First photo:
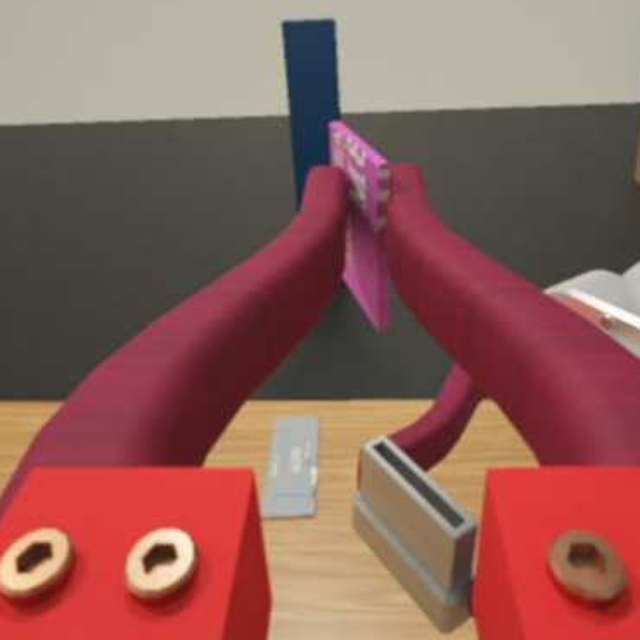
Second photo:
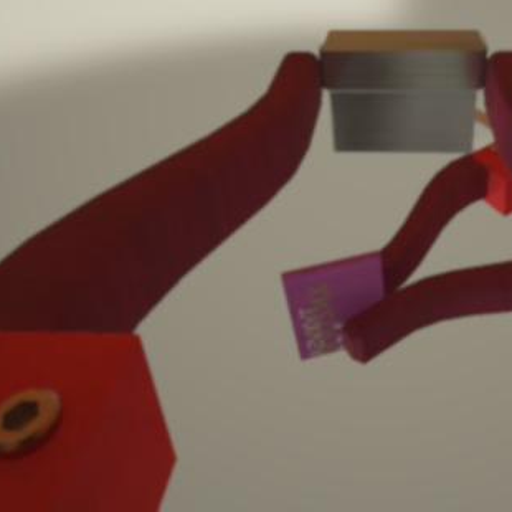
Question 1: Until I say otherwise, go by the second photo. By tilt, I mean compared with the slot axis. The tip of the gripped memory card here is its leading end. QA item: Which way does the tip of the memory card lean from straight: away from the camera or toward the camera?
The tip leans 5° toward the camera.
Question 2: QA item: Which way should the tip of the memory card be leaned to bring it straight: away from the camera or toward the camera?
The tip should be leaned 5° away from the camera.
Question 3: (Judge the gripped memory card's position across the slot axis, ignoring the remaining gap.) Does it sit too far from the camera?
Yes.
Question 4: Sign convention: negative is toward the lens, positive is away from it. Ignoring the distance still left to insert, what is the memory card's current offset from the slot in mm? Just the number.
3.7
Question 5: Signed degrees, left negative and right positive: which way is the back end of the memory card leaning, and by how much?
+3°
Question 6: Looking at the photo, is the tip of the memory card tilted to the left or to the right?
To the left.
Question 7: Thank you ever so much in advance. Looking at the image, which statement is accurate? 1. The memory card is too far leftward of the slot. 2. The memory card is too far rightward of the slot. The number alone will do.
1
